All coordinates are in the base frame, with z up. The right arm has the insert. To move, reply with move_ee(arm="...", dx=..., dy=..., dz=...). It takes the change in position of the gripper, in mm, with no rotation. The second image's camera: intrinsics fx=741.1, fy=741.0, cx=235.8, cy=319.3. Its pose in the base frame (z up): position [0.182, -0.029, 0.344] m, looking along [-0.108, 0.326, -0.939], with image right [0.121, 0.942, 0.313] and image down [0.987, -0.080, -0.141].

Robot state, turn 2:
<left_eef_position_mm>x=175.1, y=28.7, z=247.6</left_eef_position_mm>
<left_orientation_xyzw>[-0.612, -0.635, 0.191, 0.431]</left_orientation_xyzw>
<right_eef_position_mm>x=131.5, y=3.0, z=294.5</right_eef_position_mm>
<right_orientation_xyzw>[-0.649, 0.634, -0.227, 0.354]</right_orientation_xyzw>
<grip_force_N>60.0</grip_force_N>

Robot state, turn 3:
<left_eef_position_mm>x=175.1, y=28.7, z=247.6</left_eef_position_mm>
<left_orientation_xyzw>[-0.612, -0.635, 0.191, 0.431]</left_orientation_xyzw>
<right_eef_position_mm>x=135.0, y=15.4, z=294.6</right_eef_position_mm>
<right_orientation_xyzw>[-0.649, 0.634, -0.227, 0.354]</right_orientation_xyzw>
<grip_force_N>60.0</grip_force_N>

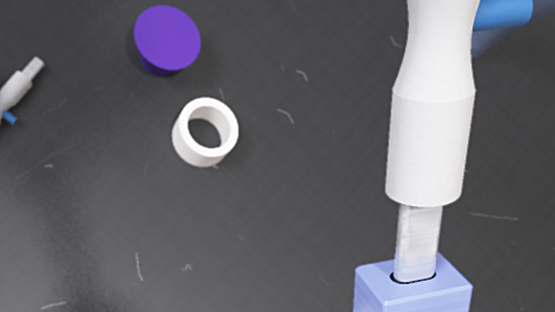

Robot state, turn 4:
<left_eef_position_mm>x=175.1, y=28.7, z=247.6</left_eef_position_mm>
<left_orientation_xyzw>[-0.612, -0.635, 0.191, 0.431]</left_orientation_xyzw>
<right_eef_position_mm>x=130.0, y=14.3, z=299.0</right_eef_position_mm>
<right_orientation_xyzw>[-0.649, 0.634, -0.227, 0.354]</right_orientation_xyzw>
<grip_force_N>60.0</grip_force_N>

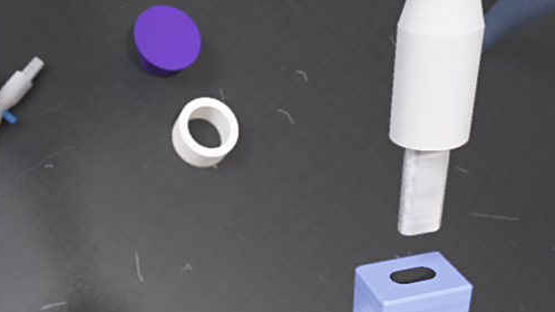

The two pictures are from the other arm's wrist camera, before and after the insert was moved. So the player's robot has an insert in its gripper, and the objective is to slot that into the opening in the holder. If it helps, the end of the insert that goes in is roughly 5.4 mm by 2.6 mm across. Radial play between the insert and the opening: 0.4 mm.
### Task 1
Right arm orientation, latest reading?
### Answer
[-0.649, 0.634, -0.227, 0.354]
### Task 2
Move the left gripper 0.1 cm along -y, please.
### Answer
move_ee(arm="left", dx=0.0, dy=-1.0, dz=0.0)
